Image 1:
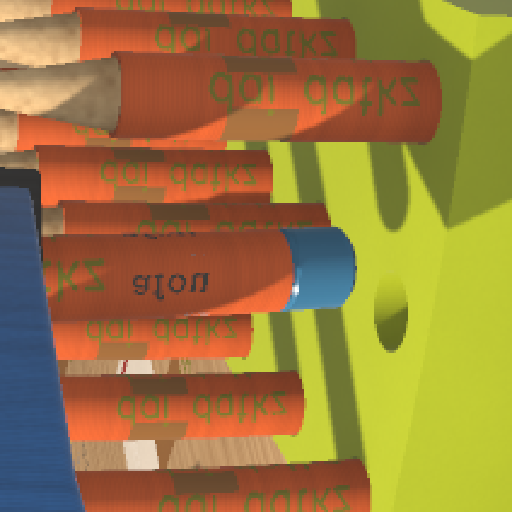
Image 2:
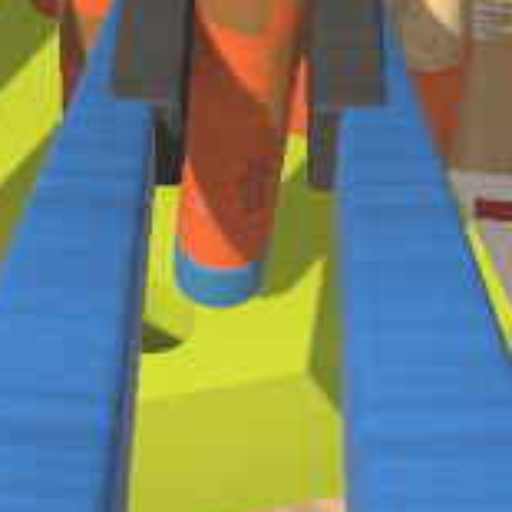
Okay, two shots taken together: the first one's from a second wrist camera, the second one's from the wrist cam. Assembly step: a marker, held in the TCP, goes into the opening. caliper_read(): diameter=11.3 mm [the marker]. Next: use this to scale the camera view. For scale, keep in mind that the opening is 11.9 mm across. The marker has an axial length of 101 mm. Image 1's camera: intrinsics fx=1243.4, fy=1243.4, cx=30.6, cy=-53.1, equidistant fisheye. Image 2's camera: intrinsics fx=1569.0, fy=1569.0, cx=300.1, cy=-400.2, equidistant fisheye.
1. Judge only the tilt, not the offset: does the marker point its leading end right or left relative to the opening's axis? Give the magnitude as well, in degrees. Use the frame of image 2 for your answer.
2° left
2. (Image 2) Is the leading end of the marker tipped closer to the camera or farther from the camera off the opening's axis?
Farther
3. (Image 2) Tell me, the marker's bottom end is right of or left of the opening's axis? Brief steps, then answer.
Leading end at (218, 273), opening at (149, 315)
Gap along the axis ≈ 9.9 mm
Pushed straight in, it lands at (215, 319)
Its miss has a component of 66.6 px right
Scale that way ≈ 7.93 px/mm
Offset = 66.6 / 7.93 = 8.4 mm
So: Right
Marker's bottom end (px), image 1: (340, 266)
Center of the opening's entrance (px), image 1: (390, 311)
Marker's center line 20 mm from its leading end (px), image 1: (206, 273)
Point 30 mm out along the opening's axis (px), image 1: (190, 316)
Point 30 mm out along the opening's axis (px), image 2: (150, 164)
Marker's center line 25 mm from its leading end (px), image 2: (232, 158)
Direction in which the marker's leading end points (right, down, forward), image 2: [-0.10, 0.82, 0.56]
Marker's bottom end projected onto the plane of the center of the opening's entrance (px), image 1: (405, 264)
